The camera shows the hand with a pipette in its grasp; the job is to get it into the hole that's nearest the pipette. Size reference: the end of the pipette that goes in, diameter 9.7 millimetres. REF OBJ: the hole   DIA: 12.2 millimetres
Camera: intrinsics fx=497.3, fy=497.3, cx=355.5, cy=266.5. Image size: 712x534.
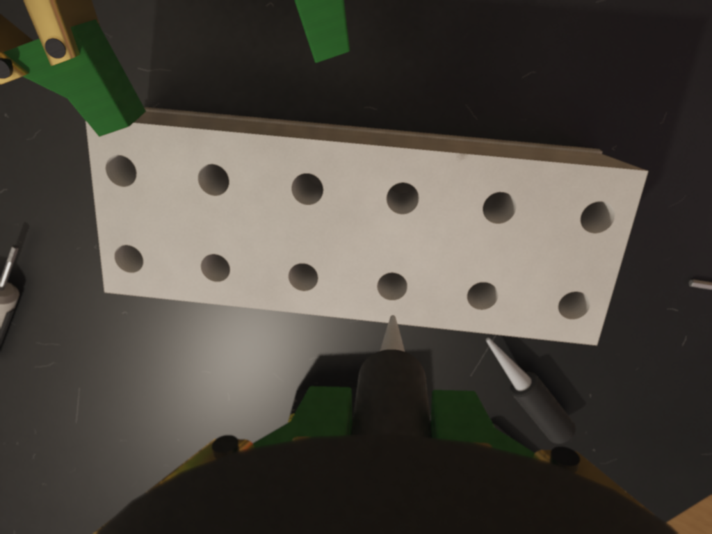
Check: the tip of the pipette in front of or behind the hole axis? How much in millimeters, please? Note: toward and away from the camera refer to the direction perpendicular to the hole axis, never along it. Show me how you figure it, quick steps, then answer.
Tip at [392, 317], hole at [392, 286]
Gap along the axis ≈ 36.7 mm
Pushed straight in, it lands at [393, 276]
Its miss has a component of 10.6 px toward the viewer
Scale that way ≈ 2.33 px/mm
Offset = 10.6 / 2.33 = 4.5 mm
Final answer: 4.5 mm in front

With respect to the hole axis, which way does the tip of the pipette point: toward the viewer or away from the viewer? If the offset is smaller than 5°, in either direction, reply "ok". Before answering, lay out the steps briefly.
If it were straight, the pipette would be seen about 27° from end-on
It's seen about 25° from end-on
Its rear end leans 27 - 25 = 2° toward the viewer, so its tip points away from the viewer
Final answer: ok
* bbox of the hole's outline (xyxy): [376, 272, 407, 300]
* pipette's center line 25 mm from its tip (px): [392, 354]
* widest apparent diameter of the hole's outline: 31 px
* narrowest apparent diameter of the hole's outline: 28 px
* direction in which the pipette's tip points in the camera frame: [0.08, -0.32, 0.94]
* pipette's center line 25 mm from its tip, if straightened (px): [392, 357]
